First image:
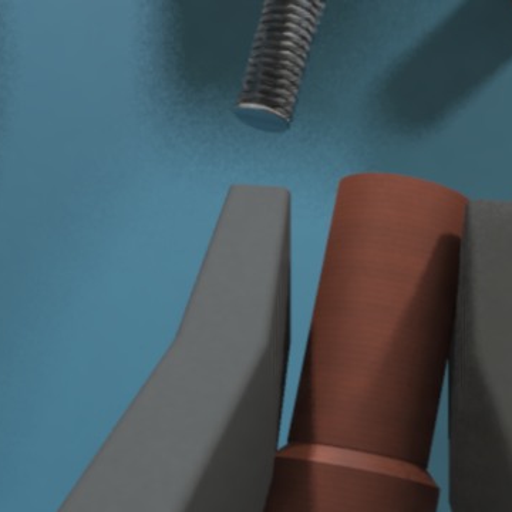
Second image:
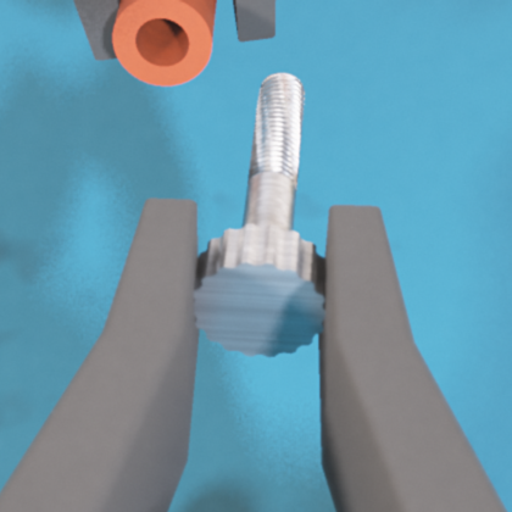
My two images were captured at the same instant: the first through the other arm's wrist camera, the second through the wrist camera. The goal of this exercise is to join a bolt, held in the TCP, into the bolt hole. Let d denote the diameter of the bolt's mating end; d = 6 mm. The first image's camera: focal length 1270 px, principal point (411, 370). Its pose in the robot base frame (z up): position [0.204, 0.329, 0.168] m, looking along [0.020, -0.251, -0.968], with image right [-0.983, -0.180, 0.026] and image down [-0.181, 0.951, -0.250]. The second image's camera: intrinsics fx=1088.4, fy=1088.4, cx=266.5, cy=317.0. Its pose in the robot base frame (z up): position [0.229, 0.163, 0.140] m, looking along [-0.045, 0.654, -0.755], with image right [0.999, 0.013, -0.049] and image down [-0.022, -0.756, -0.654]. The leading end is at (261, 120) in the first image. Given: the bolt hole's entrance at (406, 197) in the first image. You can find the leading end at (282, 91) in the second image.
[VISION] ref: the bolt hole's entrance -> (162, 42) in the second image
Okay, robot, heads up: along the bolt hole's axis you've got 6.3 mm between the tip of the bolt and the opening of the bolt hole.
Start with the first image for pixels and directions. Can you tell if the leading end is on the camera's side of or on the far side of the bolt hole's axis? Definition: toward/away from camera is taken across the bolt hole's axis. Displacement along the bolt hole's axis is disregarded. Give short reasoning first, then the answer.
The first image: leading end at (261, 120), bolt hole at (406, 197)
The second image: leading end at (282, 91), bolt hole at (162, 42)
Let g be the gap along the axis, d the offset away from the first image's camera, and s the offset to the right in the first image
s ≈ -15.1 mm
In the first image it looks 4.6 mm out along the axis: 0.96 g - 0.28 d - 0.02 s = 4.6
In the second image it looks 2.9 mm out along the axis: 0.5 g + 0.8 d + 0.32 s = 2.9
Solving: g = 6.2 mm, d = 5.8 mm
Final answer: Far side
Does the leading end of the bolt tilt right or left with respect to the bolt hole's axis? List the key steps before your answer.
Leading end at (261, 120)
10 mm back along its center line: (287, 29)
If it were straight, that would be at (281, 25)
The difference has a component of 6.3 px right
At about 10.12 px/mm, that's 6.3 / 10.12 = 0.6 mm
Its rear end leans asin(0.6 / 10) = 3° that way, so its leading end points left
Final answer: Left
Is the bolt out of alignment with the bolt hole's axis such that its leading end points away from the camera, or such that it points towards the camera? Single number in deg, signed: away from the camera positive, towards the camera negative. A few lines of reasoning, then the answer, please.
Leading end at (261, 120)
10 mm back along its center line: (287, 29)
If it were straight, that would be at (281, 25)
The difference has a component of 1.8 px away from the camera
At about 3.99 px/mm, that's 1.8 / 3.99 = 0.5 mm
Its rear end leans asin(0.5 / 10) = 3° that way, so its leading end points towards the camera
Final answer: -3
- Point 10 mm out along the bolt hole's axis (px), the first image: (426, 97)
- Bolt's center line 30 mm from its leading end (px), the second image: (265, 249)
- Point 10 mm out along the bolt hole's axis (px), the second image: (155, 82)
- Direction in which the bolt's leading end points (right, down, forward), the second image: [0.07, -0.72, 0.69]
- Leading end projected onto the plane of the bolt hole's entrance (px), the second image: (282, 66)
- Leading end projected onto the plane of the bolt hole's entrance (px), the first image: (248, 180)
